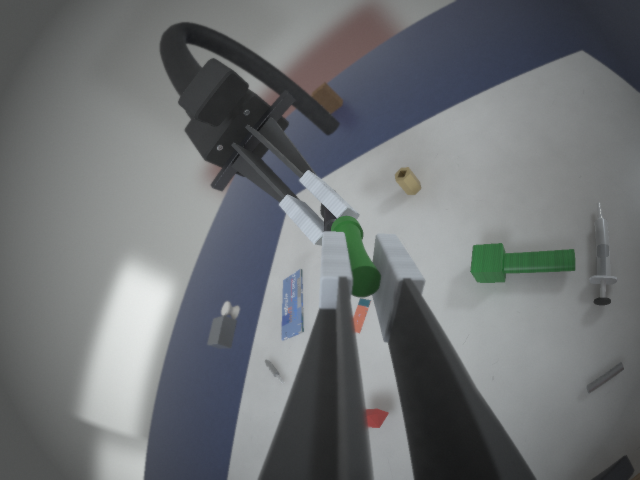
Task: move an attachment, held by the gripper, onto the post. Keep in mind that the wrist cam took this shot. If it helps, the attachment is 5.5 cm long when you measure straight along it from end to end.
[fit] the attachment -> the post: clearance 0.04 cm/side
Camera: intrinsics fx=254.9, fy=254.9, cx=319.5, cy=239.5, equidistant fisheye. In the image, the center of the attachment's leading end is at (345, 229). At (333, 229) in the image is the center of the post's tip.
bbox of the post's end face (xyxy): [326, 221, 340, 236]
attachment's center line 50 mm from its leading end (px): (361, 275)
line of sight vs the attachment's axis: 21.2°
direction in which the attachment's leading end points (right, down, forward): [-0.03, -0.38, 0.93]
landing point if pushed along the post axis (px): (345, 229)
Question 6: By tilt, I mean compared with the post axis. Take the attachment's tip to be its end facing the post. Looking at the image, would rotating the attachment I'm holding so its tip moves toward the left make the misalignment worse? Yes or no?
Yes
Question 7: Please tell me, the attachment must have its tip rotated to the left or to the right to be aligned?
To the right.
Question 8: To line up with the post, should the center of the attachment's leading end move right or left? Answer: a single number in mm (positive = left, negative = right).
7
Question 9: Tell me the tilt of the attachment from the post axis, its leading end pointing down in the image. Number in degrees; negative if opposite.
-5.7
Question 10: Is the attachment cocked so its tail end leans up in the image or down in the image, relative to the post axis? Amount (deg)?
down, 5.7°
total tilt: 6.4°
